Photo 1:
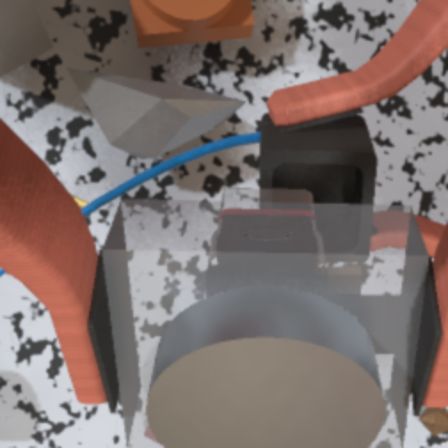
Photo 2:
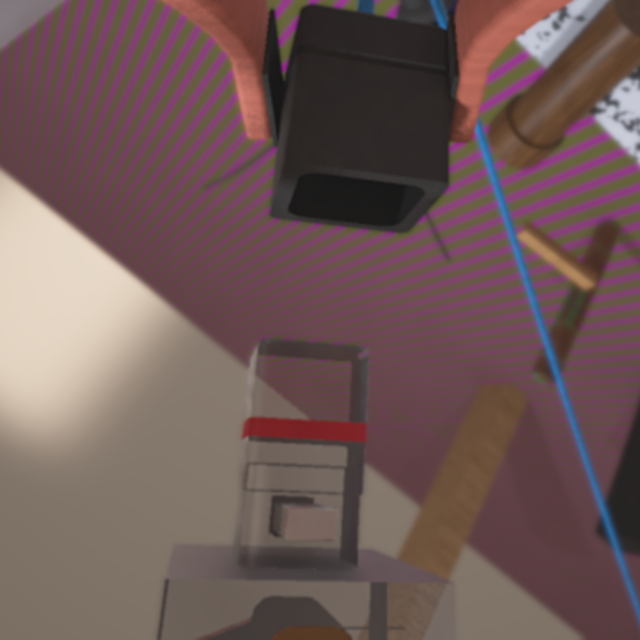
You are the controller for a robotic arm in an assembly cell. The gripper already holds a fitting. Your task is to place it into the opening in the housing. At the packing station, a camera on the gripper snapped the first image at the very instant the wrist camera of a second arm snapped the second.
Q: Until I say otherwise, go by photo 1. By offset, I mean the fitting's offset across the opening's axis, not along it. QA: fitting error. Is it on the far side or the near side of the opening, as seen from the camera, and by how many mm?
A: Near side, 4.0 mm
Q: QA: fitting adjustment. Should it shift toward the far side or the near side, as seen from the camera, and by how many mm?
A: Far side, 4.0 mm
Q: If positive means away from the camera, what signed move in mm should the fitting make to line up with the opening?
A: +4.0 mm
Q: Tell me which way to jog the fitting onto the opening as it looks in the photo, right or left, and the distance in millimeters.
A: Right, 8.7 millimeters
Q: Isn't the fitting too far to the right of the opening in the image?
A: No
